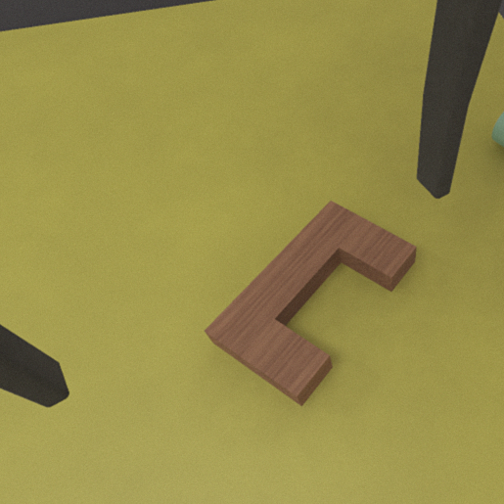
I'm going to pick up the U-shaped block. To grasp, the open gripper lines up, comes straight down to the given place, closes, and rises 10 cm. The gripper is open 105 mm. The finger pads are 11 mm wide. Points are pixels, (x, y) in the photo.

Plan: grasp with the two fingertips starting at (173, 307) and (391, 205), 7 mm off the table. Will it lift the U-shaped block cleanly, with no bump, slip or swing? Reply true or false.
false
